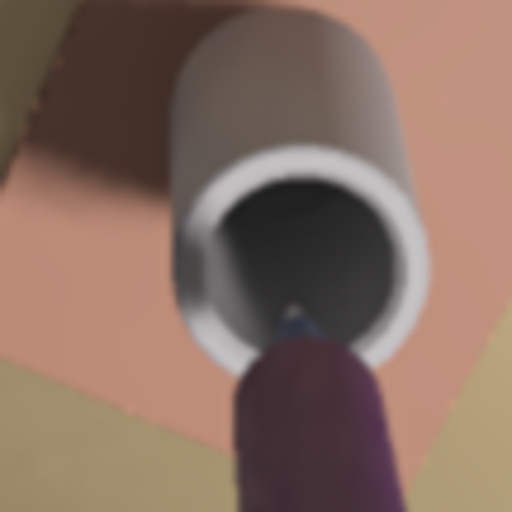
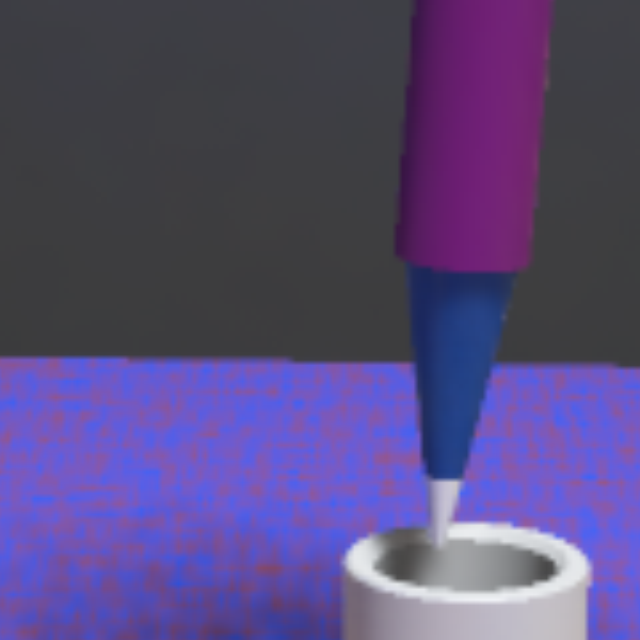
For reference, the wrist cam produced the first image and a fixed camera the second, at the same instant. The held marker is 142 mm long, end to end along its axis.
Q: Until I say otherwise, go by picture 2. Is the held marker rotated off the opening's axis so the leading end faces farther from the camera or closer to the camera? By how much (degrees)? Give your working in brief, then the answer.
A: Leading end at (437, 545)
30 mm back along its center line: (464, 218)
If it were straight, that would be at (446, 221)
The difference has a component of 3.6 px farther from the camera
At about 2.74 px/mm, that's 3.6 / 2.74 = 1.3 mm
Its tail end leans asin(1.3 / 30) = 2° that way, so its leading end points closer to the camera
Answer: 2 deg closer
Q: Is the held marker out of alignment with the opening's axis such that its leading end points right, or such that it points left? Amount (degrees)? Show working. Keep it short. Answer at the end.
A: Leading end at (437, 545)
30 mm back along its center line: (464, 218)
If it were straight, that would be at (446, 221)
The difference has a component of 18.4 px right
At about 11.26 px/mm, that's 18.4 / 11.26 = 1.6 mm
Its tail end leans asin(1.6 / 30) = 3° that way, so its leading end points left
Answer: 3 deg left
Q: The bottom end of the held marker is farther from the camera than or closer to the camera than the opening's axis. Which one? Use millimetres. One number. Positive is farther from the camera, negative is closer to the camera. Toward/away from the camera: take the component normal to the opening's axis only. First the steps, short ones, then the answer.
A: Picture 2: leading end at (437, 545), opening at (466, 558)
Picture 1: leading end at (294, 313), opening at (300, 273)
Let g be the gap along the axis, d the offset away from picture 2's camera, and s the offset to the right in picture 2
s ≈ -2.7 mm
In picture 2 it looks 1.1 mm out along the axis: 0.95 g + 0.31 d = 1.1
In picture 1 it looks 3.4 mm out along the axis: 0.34 g - 0.71 d - 0.62 s = 3.4
Solving: g = 1.7 mm, d = -1.6 mm
Answer: -1.6
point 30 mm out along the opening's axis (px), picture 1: (314, 404)
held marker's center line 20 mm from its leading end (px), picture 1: (304, 384)
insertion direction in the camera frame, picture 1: [-0.04, -0.54, 0.84]
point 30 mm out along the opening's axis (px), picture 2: (476, 236)
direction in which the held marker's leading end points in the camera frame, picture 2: [-0.07, 0.92, 0.39]
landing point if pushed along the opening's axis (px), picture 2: (437, 563)
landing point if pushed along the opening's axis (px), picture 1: (293, 306)
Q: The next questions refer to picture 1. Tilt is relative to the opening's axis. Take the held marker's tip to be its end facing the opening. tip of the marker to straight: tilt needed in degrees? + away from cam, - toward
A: -4°
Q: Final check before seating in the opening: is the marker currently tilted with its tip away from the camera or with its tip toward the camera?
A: It is tilted with its tip 4° away from the camera.
